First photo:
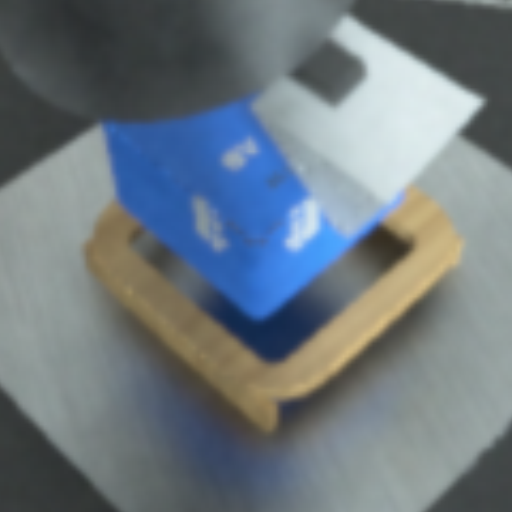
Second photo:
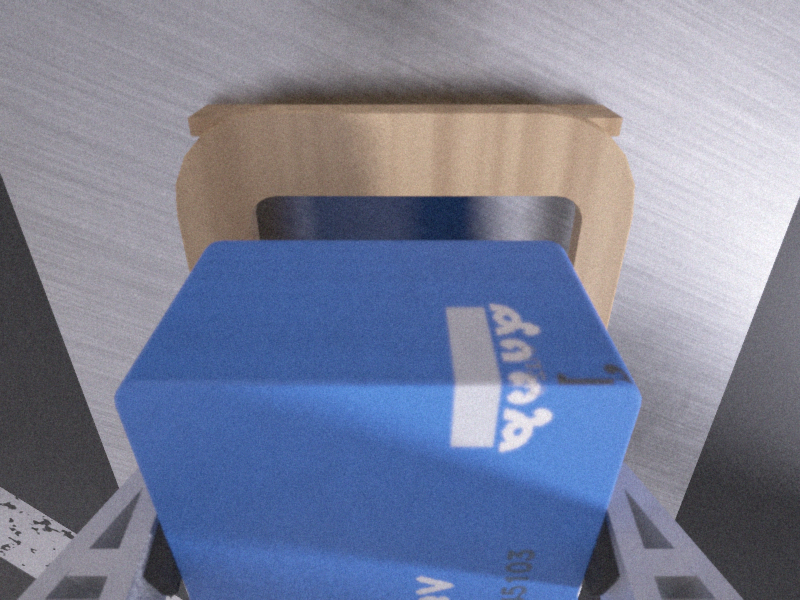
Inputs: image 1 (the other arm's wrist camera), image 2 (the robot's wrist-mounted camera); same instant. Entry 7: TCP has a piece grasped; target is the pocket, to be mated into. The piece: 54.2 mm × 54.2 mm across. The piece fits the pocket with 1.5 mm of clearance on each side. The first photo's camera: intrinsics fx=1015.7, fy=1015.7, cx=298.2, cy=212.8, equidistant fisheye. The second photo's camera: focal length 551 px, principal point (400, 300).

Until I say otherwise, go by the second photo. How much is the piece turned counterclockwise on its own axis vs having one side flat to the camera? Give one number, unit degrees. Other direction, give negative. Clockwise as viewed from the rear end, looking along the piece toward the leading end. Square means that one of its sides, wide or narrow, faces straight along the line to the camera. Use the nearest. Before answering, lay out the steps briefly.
Across its leading end, its midline runs from (230, 379) to (542, 379)
Square to the camera, that would run from (229, 375) to (541, 383)
So it's rolled about 2° counterclockwise
Final answer: 2
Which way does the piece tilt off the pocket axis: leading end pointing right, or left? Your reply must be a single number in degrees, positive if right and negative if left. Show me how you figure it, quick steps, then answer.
Leading end at (386, 379)
30 mm back along its center line: (382, 535)
If it were straight, that would be at (381, 528)
The difference has a component of 0.4 px right
At about 7.84 px/mm, that's 0.4 / 7.84 = 0.1 mm
Its rear end leans asin(0.1 / 30) = 0° that way
Final answer: 0
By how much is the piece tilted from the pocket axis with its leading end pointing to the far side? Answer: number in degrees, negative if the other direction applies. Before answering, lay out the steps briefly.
If it were straight, the piece would be seen about 39° from end-on
It's seen about 41° from end-on
Its rear end leans 41 - 39 = 2° to the far side, so its leading end points to the near side
Final answer: -2
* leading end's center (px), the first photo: (259, 197)
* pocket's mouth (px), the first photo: (272, 241)
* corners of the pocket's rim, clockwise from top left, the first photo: (120, 239), (272, 132), (424, 242), (273, 371)
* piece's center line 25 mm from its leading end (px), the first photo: (257, 130)
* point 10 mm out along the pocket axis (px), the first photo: (273, 216)
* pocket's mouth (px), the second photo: (414, 336)
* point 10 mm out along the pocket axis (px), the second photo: (415, 368)
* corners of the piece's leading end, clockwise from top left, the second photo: (199, 239), (568, 239), (523, 481), (253, 482)
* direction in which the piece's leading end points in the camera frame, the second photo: [0.00, -0.55, 0.84]
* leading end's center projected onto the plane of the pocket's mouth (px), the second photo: (388, 336)
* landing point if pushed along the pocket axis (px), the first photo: (259, 230)
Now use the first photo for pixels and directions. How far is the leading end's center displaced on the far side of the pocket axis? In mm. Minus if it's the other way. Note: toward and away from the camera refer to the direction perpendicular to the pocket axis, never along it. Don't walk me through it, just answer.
3.6
